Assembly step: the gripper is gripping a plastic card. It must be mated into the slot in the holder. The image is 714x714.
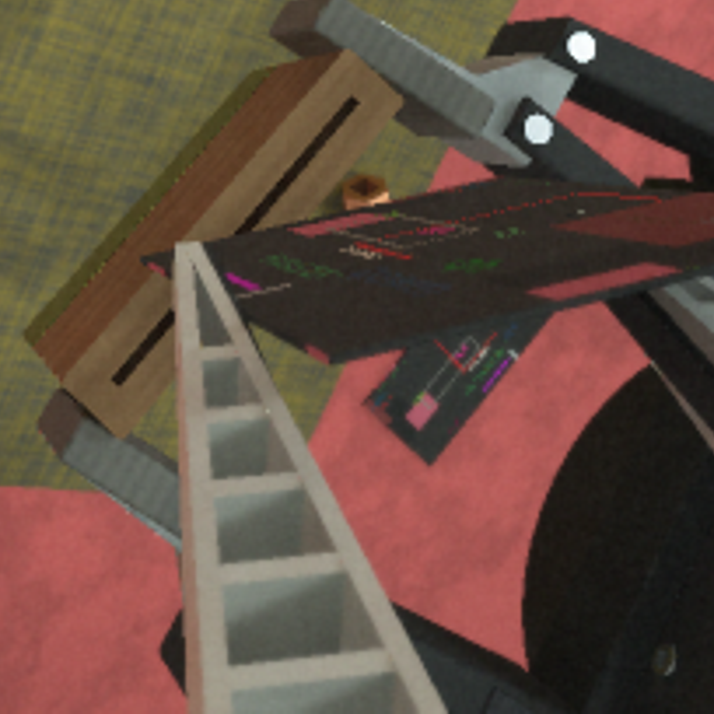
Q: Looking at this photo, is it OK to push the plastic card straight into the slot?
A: Not yet. Roll the plastic card 35° counterclockwise, as seen from its back end. Shift the plastic card 5 mm toward the bottom of the picture and 10 mm to the near side. Then guide it straight in.
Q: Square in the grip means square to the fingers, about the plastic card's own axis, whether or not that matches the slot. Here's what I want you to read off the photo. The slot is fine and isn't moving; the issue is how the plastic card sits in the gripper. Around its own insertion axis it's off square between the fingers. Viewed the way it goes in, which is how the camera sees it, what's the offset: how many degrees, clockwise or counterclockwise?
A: 8 degrees counterclockwise
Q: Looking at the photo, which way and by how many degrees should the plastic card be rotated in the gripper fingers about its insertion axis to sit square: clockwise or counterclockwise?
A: clockwise, 8°
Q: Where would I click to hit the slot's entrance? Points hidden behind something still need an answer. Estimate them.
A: (238, 236)
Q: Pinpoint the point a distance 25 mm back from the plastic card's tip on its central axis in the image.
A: (383, 231)
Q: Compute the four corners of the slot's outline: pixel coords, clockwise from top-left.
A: (348, 97), (357, 105), (121, 384), (113, 376)
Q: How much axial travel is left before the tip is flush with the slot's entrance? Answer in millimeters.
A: 7 mm
